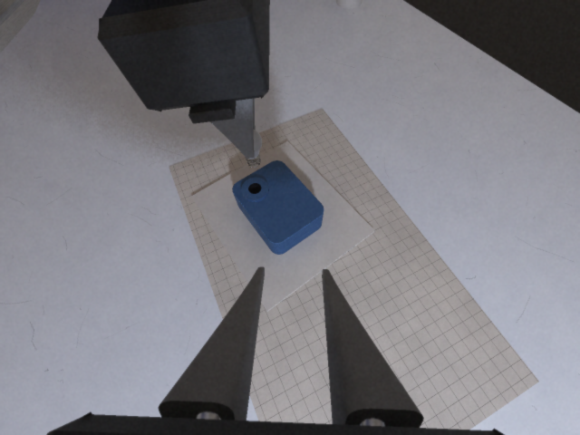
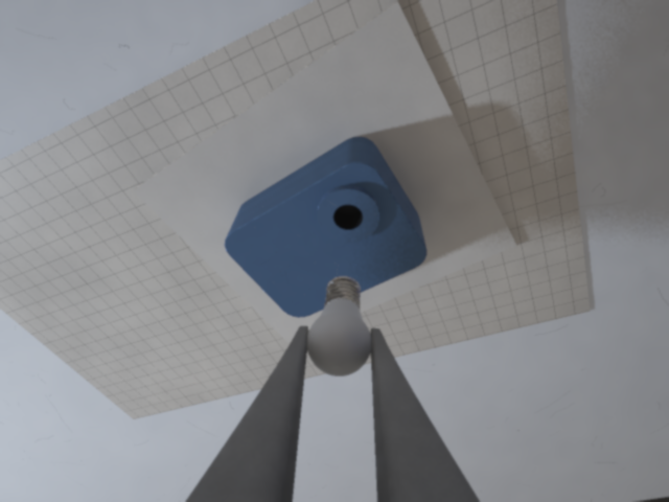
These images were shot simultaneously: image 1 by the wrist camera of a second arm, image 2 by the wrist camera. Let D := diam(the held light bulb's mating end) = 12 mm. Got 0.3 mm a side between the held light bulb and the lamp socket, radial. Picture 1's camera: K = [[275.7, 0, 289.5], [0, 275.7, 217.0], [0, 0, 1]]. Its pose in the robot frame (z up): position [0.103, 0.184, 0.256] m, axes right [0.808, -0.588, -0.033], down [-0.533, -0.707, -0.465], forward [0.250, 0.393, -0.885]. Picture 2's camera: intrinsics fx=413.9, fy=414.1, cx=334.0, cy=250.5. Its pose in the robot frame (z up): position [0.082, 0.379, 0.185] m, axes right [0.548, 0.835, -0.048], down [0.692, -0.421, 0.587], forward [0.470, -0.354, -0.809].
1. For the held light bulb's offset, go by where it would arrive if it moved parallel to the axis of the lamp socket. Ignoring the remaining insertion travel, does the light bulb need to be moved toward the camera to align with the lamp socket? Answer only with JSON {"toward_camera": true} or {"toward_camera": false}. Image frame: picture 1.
{"toward_camera": false}
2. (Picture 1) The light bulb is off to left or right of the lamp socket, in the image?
Right
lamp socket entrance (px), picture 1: (254, 188)
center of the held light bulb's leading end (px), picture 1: (253, 162)
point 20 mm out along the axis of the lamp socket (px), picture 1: (251, 175)
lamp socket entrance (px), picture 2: (348, 217)
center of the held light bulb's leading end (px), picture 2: (343, 288)
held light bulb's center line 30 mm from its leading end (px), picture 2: (337, 356)
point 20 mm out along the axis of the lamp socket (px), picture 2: (346, 245)
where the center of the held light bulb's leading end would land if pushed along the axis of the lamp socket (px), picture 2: (346, 227)
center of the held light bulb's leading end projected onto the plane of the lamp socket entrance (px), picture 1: (260, 188)
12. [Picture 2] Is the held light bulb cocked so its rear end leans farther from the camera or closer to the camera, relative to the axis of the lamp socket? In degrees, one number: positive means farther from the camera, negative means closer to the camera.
0.1
